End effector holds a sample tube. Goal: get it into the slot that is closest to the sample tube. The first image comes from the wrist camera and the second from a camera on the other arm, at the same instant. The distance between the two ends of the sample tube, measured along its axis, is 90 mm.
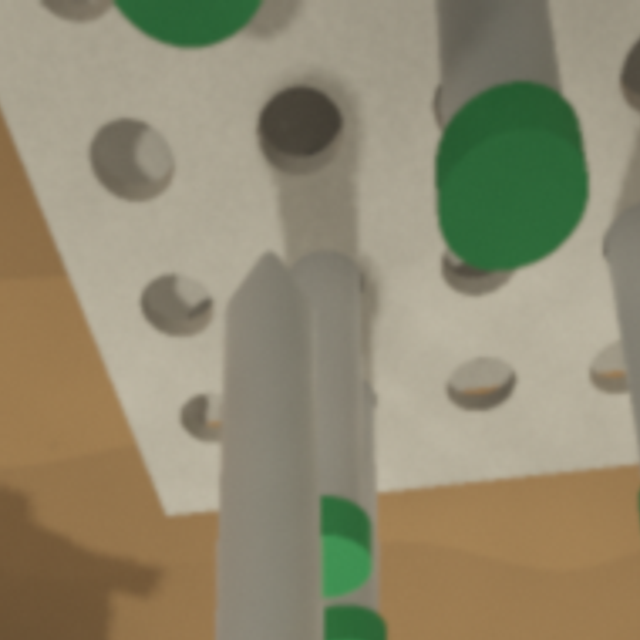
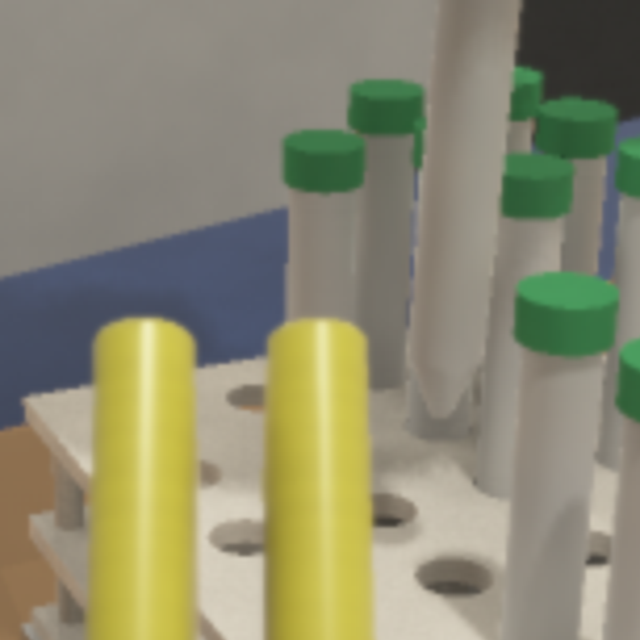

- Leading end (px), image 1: (269, 261)
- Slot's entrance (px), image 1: (300, 132)
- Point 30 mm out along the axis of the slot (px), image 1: (296, 301)
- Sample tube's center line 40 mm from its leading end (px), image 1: (269, 549)
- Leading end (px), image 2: (439, 414)
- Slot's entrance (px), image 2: (454, 577)
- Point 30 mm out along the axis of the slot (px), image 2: (466, 377)
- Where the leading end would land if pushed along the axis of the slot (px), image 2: (430, 577)
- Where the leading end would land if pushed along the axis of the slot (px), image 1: (274, 125)
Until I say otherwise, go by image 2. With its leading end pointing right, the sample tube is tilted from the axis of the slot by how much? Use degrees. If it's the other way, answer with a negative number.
-2
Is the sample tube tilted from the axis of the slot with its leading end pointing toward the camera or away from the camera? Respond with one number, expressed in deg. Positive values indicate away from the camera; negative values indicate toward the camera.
1
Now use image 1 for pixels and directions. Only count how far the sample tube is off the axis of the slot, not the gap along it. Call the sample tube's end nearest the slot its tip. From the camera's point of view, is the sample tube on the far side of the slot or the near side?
The near side
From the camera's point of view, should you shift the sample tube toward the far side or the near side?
The far side
